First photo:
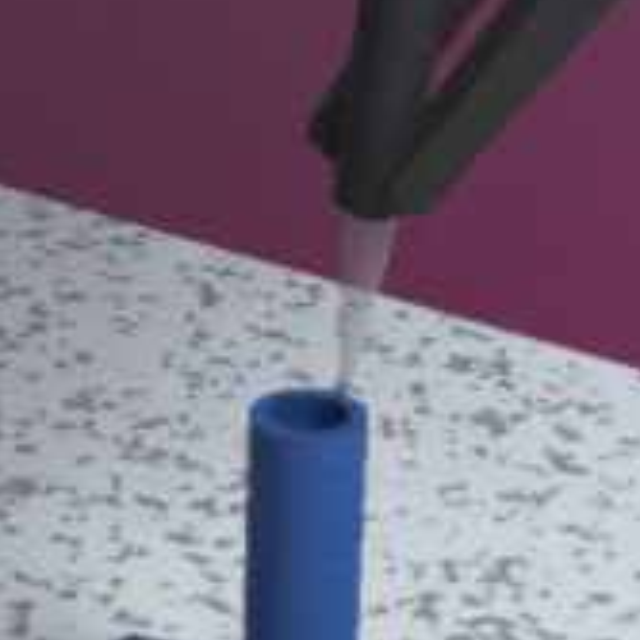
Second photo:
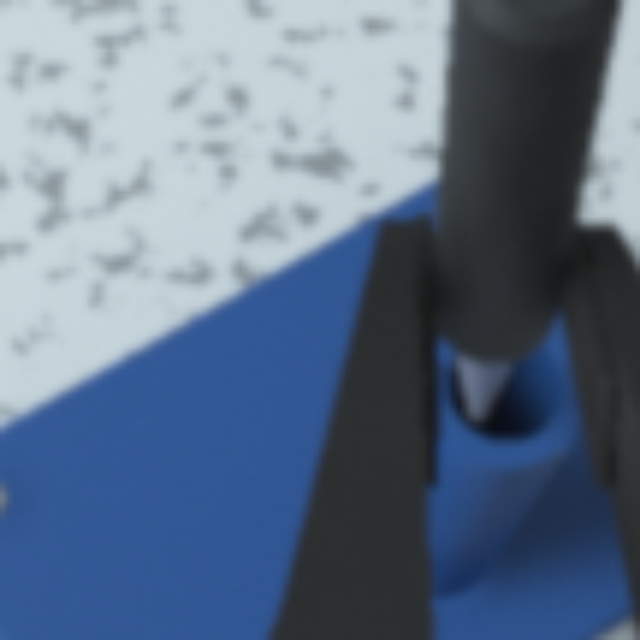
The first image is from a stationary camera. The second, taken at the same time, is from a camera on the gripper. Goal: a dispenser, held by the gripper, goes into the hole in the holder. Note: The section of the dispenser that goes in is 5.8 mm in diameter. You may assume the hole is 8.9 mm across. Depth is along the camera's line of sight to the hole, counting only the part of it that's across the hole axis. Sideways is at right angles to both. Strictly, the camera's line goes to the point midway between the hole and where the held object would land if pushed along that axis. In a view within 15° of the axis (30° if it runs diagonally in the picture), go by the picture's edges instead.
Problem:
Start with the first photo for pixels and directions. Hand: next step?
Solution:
Swing the dispenser's upper end 5 degrees left and 4 degrees away from the camera, pivoting on its tip. Shift the dispenser 3.6 mm left. Then slide it straight in.
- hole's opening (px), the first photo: [308, 413]
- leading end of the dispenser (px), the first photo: [343, 401]
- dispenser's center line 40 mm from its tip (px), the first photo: [393, 51]
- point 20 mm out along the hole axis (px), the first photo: [314, 237]
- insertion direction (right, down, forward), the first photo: [0.00, 0.86, 0.51]
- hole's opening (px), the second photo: [505, 386]
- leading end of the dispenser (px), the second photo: [477, 413]
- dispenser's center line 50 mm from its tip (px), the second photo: [516, 141]
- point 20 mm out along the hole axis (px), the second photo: [554, 289]
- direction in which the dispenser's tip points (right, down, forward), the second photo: [-0.02, 0.48, 0.88]
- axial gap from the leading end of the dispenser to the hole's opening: 1.6 mm
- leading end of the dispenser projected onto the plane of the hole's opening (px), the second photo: [474, 419]
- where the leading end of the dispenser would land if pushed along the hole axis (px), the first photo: [342, 414]
